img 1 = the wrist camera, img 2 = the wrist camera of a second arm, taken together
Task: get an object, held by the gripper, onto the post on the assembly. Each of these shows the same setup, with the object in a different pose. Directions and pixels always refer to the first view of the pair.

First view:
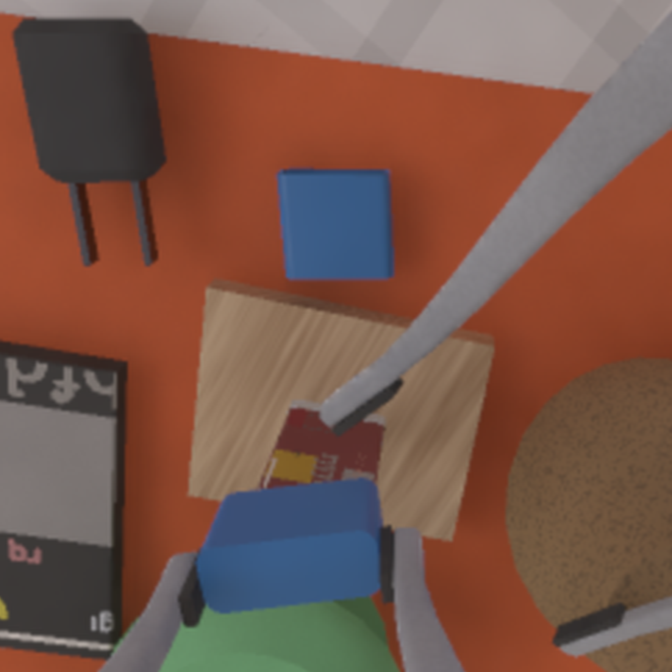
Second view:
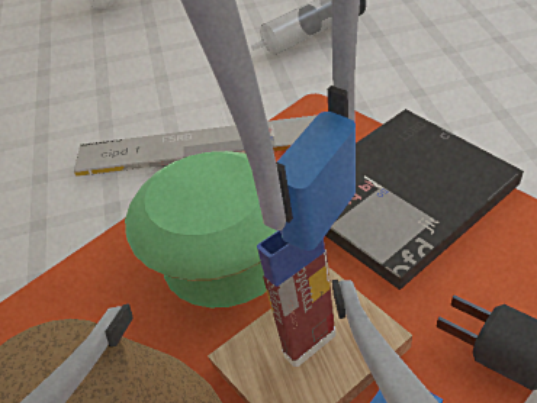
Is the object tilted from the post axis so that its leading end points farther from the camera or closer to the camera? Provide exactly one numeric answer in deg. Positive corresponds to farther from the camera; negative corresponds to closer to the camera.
5
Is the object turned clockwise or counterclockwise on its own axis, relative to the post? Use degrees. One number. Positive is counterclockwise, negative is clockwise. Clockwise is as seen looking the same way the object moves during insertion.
17
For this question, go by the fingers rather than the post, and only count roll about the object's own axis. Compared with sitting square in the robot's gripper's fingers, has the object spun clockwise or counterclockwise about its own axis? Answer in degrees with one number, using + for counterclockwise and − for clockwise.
0
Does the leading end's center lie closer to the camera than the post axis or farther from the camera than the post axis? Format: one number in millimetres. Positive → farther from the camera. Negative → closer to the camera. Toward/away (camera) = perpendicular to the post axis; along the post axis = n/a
-16.3
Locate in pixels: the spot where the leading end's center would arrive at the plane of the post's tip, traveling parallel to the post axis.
(317, 465)

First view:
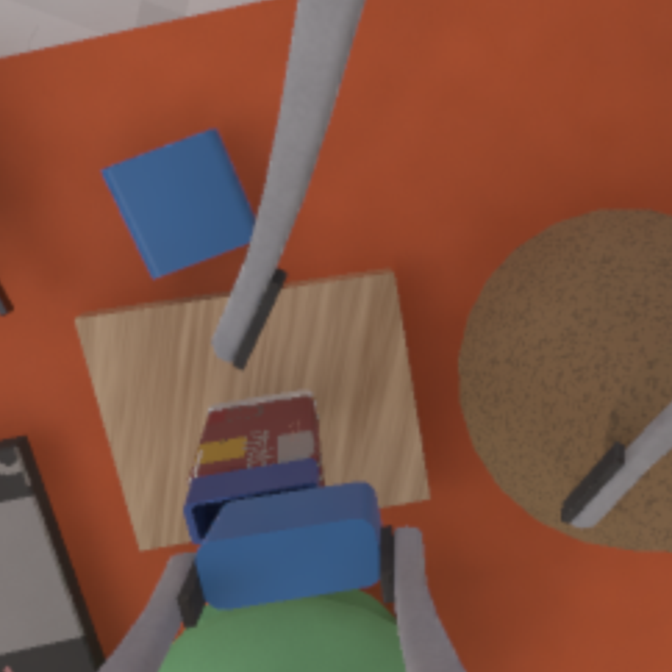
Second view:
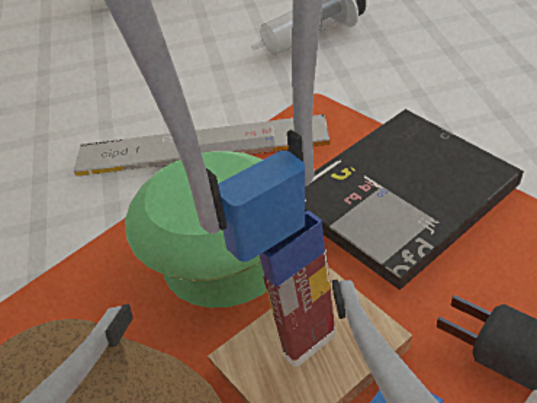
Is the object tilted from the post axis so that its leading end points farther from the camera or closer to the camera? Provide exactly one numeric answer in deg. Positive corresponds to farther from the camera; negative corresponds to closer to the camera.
3
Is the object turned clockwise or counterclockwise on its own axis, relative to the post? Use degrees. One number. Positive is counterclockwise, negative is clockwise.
0
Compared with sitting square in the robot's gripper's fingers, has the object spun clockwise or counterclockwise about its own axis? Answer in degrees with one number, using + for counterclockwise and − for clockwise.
2
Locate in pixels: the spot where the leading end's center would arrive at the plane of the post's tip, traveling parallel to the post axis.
(301, 512)

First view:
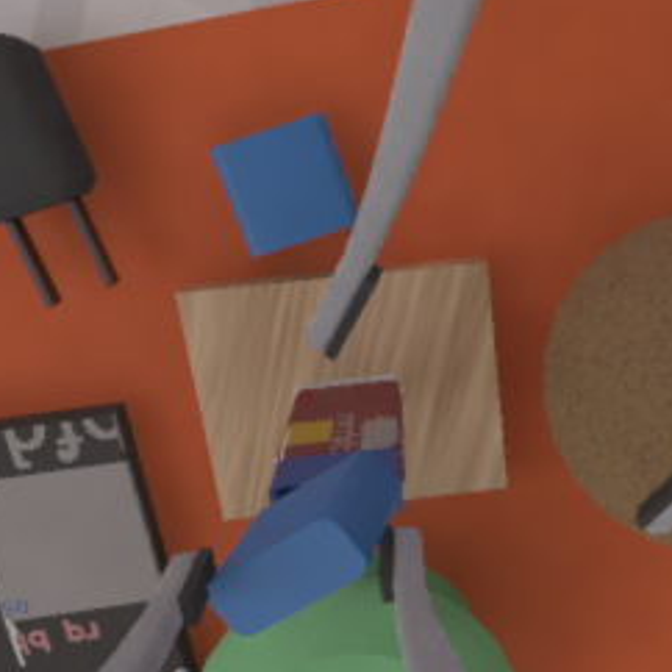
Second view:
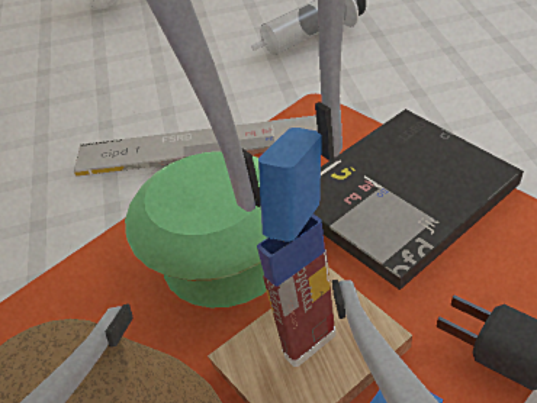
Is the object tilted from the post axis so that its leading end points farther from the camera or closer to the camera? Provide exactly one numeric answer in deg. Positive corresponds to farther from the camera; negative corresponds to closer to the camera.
-10
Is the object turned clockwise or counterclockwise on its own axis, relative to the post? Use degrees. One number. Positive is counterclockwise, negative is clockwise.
29
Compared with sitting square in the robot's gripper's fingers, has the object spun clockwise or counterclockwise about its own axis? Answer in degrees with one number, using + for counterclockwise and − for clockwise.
30
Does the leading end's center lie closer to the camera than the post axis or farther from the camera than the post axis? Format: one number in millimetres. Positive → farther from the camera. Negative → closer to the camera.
-1.4
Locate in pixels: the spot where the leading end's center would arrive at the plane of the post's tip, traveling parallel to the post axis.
(330, 489)

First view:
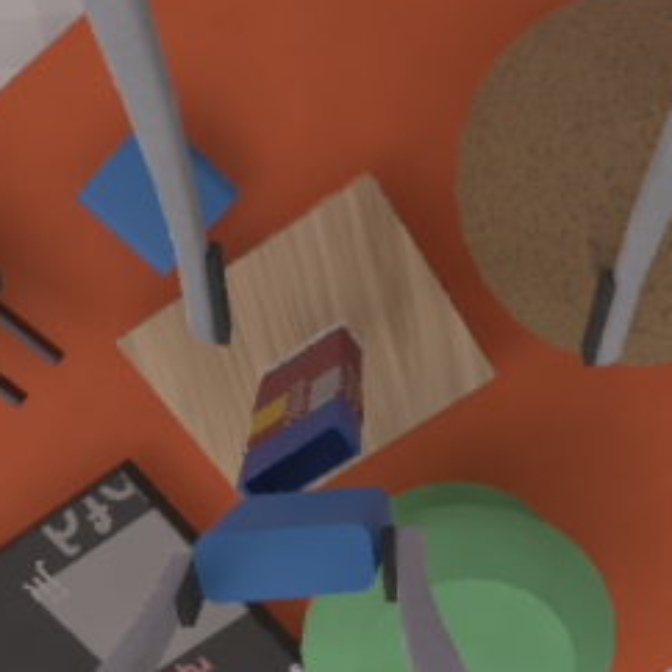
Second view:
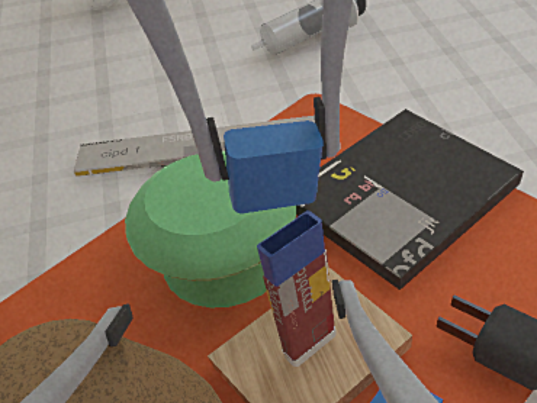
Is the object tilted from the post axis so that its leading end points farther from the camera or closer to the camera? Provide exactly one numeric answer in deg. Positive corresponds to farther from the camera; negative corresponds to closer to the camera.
8
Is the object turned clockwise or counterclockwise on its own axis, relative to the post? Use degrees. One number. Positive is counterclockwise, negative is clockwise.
-26
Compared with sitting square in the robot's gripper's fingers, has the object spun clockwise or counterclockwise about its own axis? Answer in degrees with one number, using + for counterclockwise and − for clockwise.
0
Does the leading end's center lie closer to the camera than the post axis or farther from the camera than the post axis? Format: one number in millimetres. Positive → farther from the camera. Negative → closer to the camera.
3.4
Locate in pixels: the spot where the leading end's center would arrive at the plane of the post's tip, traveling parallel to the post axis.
(316, 490)
